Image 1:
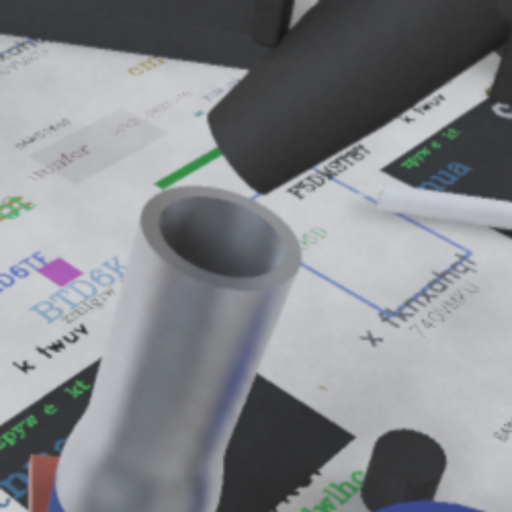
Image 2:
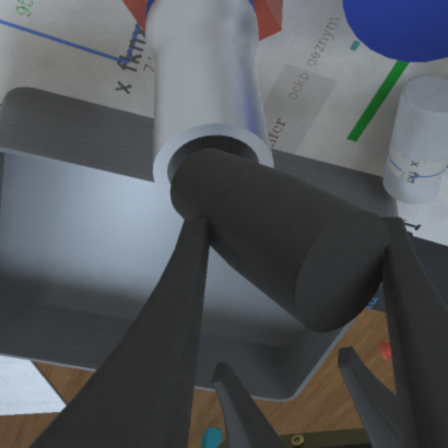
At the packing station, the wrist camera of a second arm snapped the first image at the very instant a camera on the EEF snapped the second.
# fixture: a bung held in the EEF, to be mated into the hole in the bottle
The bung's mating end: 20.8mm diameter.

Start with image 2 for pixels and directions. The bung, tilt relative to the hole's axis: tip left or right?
left

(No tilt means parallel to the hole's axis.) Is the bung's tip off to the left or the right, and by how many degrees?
The left, 32°

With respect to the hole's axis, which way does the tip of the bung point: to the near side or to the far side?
far side

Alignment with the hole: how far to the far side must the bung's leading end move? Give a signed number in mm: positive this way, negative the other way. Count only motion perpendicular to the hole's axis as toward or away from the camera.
6

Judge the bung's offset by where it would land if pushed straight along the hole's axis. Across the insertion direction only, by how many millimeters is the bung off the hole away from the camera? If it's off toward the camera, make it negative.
-6 mm

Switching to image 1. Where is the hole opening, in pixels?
[221, 235]

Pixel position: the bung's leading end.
[238, 153]

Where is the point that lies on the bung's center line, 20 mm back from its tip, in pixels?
[341, 73]

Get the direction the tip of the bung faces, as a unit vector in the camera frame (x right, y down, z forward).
[-0.74, 0.46, 0.49]

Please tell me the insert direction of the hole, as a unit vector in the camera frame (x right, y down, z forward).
[-0.22, 0.65, 0.73]

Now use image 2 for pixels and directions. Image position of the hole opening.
[214, 171]

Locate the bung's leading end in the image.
[203, 184]

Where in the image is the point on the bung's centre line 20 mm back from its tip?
[261, 220]

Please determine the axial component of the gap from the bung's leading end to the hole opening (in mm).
11 mm

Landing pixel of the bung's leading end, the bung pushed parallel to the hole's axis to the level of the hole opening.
[201, 150]

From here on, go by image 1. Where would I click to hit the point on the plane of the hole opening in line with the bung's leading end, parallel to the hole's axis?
[219, 211]

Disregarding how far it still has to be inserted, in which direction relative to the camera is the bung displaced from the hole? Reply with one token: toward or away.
away

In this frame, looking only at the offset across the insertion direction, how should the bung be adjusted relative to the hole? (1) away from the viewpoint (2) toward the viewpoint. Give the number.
2
